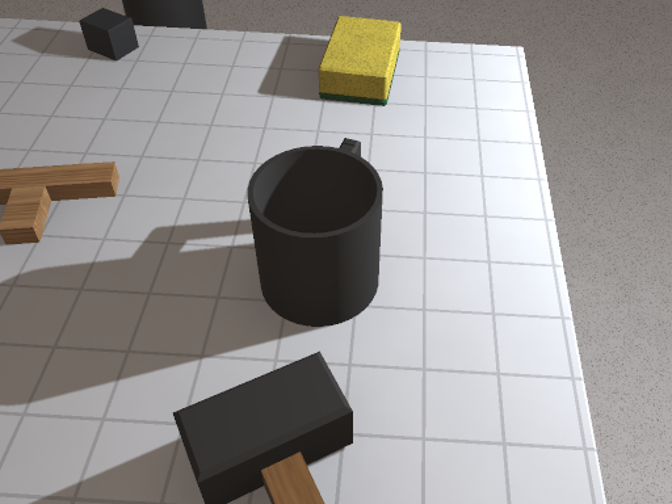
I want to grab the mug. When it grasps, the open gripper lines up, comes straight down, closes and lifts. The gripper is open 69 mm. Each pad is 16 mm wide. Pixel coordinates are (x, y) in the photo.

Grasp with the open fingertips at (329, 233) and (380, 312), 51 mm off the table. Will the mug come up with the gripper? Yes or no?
Yes
